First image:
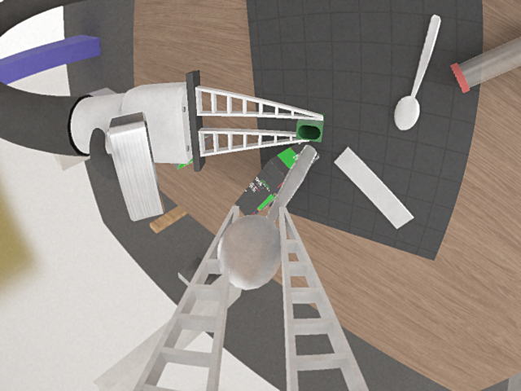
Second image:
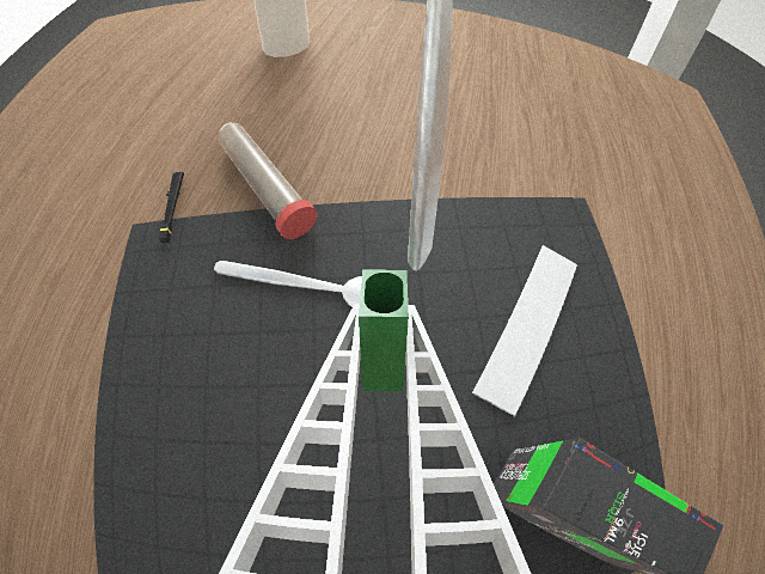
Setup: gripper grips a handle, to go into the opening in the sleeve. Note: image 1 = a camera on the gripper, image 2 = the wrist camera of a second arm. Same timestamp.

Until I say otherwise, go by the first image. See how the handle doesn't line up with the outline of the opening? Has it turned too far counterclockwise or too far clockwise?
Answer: clockwise

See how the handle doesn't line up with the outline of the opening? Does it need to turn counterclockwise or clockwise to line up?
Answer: counterclockwise

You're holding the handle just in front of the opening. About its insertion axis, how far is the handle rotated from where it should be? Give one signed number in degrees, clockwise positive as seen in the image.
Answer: +29°

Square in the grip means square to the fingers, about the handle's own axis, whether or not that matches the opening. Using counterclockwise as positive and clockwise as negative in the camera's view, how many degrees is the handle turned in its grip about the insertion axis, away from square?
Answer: -29°

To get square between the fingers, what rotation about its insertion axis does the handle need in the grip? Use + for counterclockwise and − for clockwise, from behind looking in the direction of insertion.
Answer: 29°

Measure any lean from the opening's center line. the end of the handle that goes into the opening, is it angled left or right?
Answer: right

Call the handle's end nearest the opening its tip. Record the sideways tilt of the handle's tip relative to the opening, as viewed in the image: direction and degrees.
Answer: Right, 7°

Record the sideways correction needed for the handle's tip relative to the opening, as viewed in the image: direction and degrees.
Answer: Left, 7°

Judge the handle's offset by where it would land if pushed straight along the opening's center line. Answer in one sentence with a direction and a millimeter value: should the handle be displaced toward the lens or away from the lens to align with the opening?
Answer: It should be displaced 9 mm toward the lens.

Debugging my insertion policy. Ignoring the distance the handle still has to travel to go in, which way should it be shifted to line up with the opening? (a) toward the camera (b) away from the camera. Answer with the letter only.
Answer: a

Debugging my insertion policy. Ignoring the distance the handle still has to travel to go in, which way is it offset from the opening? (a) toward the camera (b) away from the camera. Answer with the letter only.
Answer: b

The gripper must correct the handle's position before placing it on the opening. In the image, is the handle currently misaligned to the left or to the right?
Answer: To the right

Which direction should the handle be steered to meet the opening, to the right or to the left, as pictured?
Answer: It should be steered to the left.
